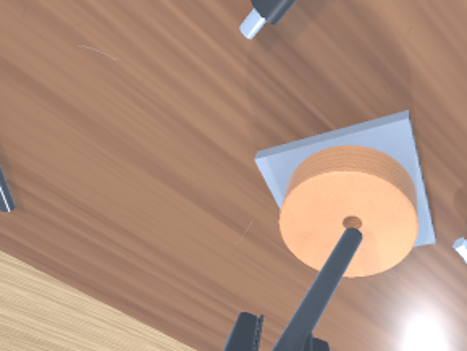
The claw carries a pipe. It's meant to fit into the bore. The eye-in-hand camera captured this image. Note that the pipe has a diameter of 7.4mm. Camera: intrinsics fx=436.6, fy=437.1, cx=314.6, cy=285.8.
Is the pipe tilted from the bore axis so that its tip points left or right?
right
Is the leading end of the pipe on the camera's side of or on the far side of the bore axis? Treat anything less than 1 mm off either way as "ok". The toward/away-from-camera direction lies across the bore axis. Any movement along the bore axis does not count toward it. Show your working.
Tip at [353, 235], bore at [352, 223]
Gap along the axis ≈ 11.6 mm
Pushed straight in, it lands at [355, 215]
Its miss has a component of 8.5 px towards the camera
Scale that way ≈ 1.99 px/mm
Offset = 8.5 / 1.99 = 4.3 mm
So: camera's side
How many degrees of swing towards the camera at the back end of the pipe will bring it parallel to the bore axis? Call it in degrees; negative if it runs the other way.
-7
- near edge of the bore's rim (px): [352, 216]
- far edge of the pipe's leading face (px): [351, 244]
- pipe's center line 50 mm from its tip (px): [299, 329]
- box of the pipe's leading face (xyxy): [343, 227, 362, 244]
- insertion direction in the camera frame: [0.12, -0.75, 0.65]
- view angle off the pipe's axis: 38°
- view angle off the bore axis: 41°
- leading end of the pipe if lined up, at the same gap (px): [350, 244]
